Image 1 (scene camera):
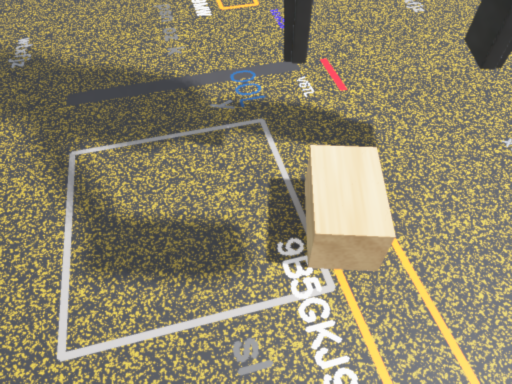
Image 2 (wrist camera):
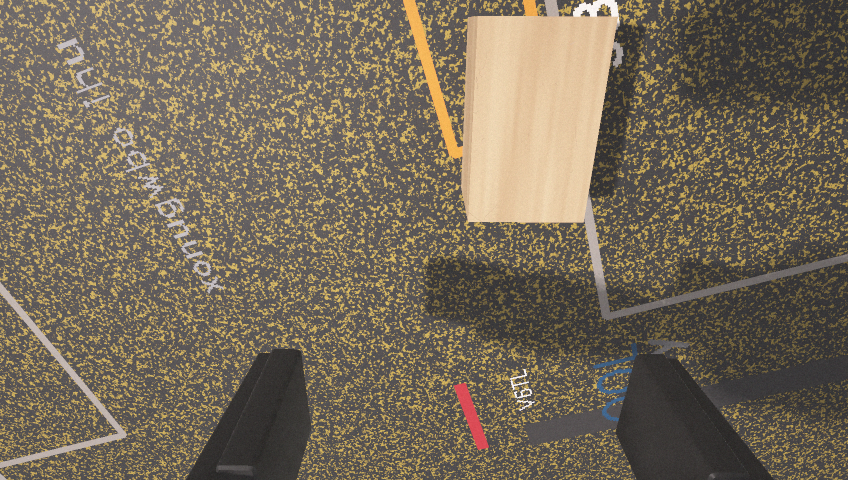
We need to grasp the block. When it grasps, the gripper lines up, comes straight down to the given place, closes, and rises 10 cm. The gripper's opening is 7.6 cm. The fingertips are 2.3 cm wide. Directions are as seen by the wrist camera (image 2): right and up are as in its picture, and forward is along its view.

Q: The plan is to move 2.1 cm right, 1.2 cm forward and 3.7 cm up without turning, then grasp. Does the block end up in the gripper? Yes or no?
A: No
